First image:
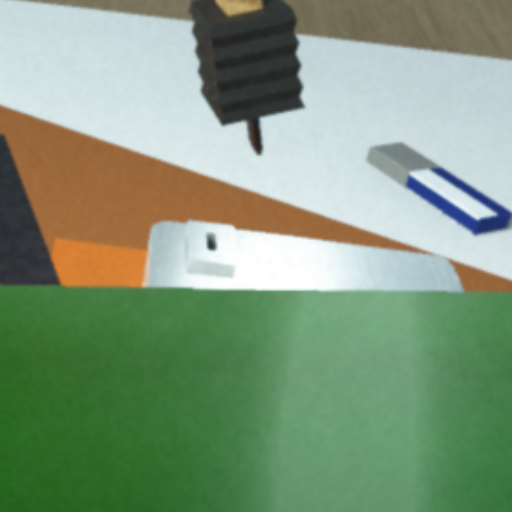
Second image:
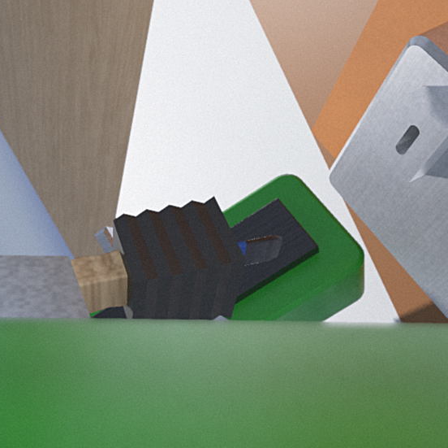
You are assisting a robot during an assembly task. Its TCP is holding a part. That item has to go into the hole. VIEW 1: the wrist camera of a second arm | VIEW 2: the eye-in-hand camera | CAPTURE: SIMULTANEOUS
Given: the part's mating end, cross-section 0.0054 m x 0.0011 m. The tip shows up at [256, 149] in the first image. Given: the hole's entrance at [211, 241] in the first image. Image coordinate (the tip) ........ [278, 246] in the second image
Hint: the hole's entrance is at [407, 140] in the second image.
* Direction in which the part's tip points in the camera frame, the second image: [0.98, -0.19, 0.07]
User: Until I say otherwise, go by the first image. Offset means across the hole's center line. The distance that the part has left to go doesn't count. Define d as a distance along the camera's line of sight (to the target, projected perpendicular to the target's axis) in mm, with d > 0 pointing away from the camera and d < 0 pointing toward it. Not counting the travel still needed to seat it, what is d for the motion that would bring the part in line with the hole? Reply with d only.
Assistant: 7
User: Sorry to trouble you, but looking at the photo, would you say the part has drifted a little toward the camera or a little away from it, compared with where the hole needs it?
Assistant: toward
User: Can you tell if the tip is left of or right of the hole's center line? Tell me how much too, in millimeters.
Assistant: 4 mm right
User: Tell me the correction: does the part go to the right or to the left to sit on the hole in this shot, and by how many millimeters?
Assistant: To the left, 4 millimeters
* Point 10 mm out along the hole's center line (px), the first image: [221, 192]
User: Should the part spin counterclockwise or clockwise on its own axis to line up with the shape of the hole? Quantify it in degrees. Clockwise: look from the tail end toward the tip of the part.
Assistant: 11.5° clockwise
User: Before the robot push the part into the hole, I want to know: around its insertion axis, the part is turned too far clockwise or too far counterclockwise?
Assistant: Too far counterclockwise
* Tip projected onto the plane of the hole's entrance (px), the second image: [397, 185]
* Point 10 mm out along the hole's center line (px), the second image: [353, 167]
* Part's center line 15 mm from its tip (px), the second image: [182, 265]
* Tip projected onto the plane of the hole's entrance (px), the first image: [231, 269]
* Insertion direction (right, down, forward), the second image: [0.89, -0.42, 0.20]
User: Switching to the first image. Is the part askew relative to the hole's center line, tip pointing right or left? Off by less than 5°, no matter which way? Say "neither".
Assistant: Right
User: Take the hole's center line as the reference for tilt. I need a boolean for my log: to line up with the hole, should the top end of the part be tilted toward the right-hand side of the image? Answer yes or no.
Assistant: yes
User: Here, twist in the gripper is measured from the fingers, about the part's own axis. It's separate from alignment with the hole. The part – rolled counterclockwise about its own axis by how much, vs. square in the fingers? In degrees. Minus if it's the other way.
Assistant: -1.4
